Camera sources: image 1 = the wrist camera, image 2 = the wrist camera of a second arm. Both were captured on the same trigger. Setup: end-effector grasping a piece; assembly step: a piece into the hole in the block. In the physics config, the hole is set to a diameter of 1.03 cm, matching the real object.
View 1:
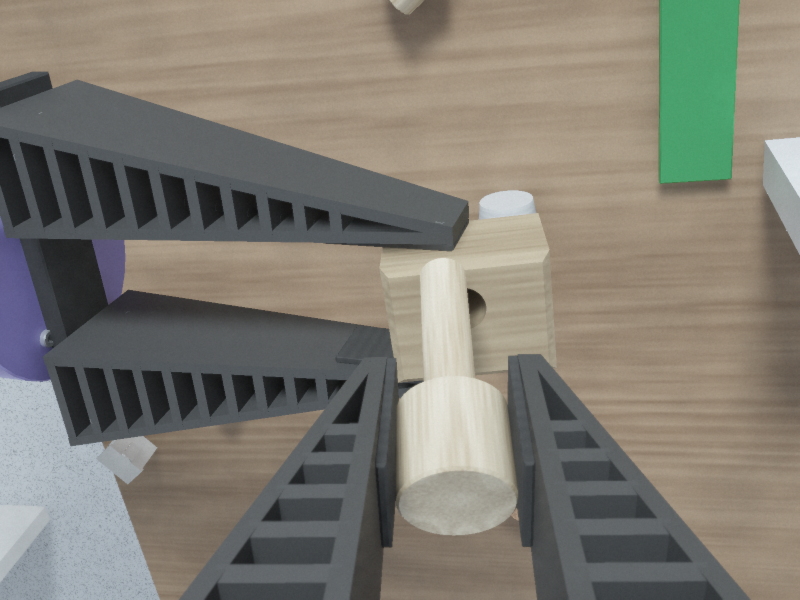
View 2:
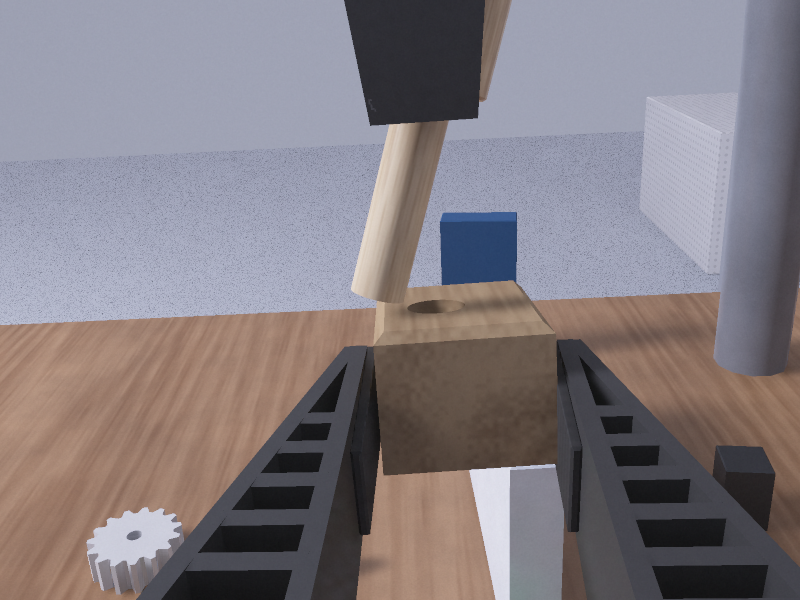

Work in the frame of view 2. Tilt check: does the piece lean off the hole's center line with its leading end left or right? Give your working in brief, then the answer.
Leading end at [377, 294]
20 mm back along its center line: [404, 181]
If it were straight, that would be at [368, 178]
The difference has a component of 35.9 px right
At about 5.95 px/mm, that's 35.9 / 5.95 = 6.0 mm
Its back end leans asin(6.0 / 20) = 17° that way, so its leading end points left
=> Left
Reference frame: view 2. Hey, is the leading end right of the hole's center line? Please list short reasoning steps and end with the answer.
Leading end at [377, 294], hole at [435, 306]
Gap along the axis ≈ 3.5 mm
Pushed straight in, it lands at [378, 314]
Its miss has a component of 57.4 px left
Scale that way ≈ 5.68 px/mm
Offset = 57.4 / 5.68 = 10.1 mm
=> No
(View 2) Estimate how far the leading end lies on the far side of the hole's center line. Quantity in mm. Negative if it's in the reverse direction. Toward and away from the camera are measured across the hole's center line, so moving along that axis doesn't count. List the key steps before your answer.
View 2: leading end at [377, 294], hole at [435, 306]
View 1: leading end at [442, 275], hole at [462, 309]
Let g be the gap along the axis, d the offset away from view 2's camera, and s the offset to the right in view 2
s ≈ -10.1 mm
In view 2 it looks 2.6 mm out along the axis: 0.97 g + 0.23 d + 0.01 s = 2.6
In view 1 it looks -3.7 mm across the axis (right is positive): 1.0 d + 0.05 s = -3.7
Solving: g = 3.5 mm, d = -3.2 mm
=> -3.2
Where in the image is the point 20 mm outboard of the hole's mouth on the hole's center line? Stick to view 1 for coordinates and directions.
[465, 355]
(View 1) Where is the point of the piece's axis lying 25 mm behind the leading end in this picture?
[448, 365]
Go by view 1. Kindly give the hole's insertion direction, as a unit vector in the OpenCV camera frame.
[0.04, -0.44, 0.90]
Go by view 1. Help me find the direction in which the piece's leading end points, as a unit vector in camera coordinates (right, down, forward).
[-0.01, -0.69, 0.72]
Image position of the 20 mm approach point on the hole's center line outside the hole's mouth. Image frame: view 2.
[429, 193]
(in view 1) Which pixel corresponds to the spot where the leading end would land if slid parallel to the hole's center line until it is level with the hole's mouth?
[442, 268]
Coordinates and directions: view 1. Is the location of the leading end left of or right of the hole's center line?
Left
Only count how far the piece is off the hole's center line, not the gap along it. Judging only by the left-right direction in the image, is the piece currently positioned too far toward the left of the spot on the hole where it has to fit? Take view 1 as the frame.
Yes
